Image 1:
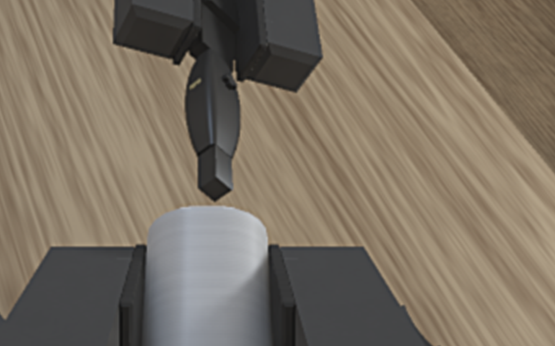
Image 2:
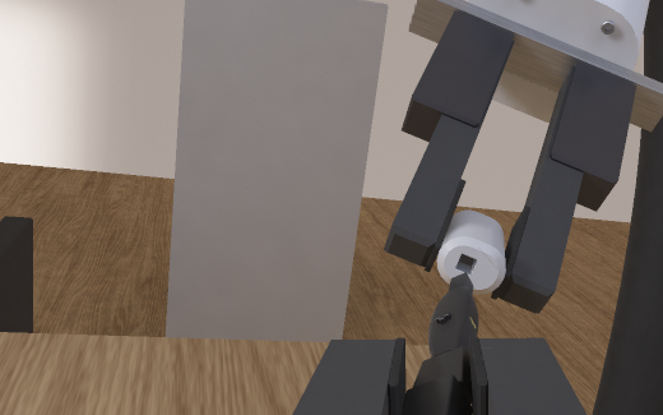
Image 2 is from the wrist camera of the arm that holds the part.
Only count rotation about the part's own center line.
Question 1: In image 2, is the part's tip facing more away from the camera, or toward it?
away
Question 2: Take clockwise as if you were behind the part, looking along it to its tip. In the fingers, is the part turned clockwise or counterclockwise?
counterclockwise
